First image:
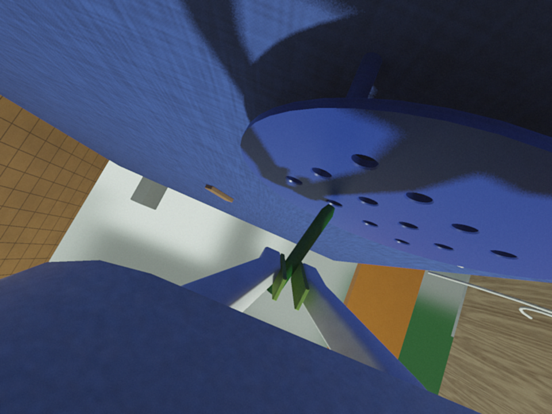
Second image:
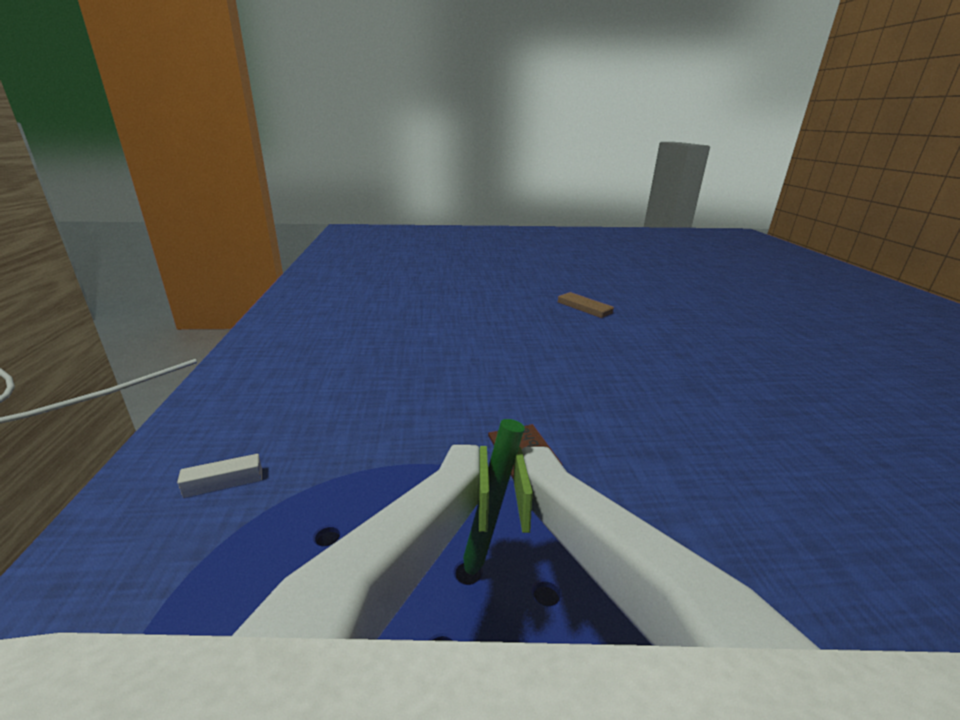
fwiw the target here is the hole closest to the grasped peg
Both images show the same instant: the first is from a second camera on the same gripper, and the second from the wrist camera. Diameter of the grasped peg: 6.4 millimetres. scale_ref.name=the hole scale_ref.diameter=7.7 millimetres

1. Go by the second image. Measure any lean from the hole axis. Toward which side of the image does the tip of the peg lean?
Left

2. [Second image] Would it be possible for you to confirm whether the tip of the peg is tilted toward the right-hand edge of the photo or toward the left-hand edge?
It is tilted toward the left-hand edge.

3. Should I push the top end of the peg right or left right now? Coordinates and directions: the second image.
Left

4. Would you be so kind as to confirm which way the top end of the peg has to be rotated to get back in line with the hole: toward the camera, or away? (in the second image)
Toward

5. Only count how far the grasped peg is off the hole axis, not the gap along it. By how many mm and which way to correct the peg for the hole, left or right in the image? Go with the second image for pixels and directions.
0.8 mm left
